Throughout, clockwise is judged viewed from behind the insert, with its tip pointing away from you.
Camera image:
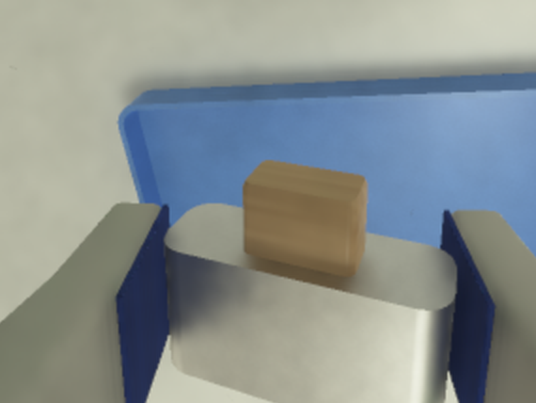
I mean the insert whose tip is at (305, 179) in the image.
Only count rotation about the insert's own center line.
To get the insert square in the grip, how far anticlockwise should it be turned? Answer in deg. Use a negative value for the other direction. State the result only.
-18
